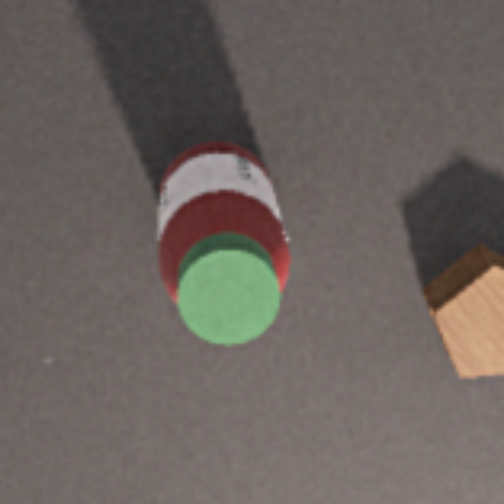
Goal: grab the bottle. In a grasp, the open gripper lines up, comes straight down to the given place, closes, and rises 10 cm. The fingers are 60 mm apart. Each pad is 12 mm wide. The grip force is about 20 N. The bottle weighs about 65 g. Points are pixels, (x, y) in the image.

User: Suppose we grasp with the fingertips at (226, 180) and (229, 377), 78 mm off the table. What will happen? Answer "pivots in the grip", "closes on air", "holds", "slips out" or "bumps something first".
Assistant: holds
